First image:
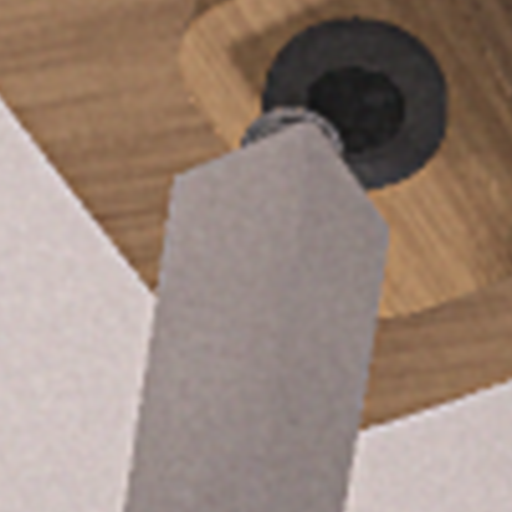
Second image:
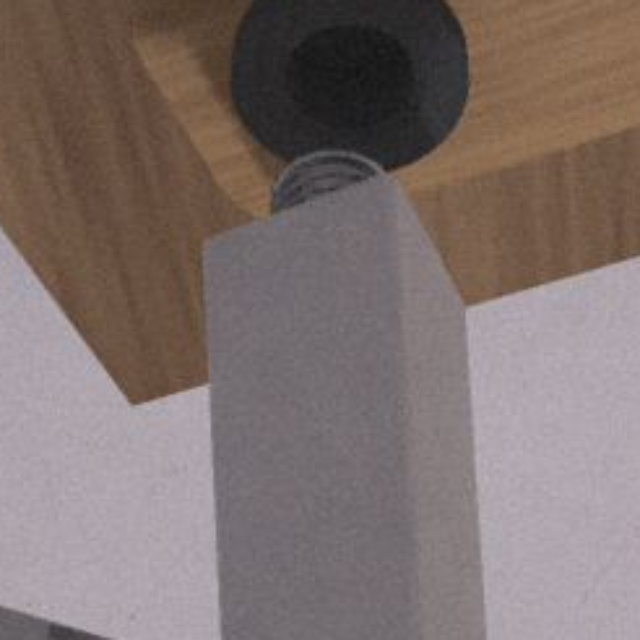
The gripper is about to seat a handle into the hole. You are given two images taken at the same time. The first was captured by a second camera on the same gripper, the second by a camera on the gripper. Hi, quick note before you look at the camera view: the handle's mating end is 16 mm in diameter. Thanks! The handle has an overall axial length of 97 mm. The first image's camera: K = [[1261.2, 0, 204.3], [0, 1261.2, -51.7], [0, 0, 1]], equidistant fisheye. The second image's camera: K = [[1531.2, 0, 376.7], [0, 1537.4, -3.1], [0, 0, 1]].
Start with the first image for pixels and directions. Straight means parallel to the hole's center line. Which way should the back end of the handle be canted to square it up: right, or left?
It should be canted left.

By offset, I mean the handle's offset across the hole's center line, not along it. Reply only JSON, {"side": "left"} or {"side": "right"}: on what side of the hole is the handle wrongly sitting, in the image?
{"side": "left"}

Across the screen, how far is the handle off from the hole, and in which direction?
9.0 mm to the left

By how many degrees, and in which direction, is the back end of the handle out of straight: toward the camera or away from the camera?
3.2°, away from the camera
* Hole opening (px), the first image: (353, 115)
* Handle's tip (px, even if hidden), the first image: (291, 145)
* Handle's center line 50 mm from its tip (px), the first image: (255, 384)
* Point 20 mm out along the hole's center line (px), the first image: (344, 186)
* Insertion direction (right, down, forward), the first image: [0.17, -0.42, 0.89]
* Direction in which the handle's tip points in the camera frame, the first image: [0.15, -0.48, 0.87]
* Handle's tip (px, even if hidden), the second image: (331, 194)
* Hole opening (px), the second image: (349, 85)
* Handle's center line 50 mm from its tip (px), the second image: (350, 526)
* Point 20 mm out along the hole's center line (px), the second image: (346, 188)
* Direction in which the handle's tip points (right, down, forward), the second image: [-0.06, -0.54, 0.84]
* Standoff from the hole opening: 11.2 mm
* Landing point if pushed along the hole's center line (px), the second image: (333, 138)
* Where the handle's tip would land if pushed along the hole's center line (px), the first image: (299, 107)
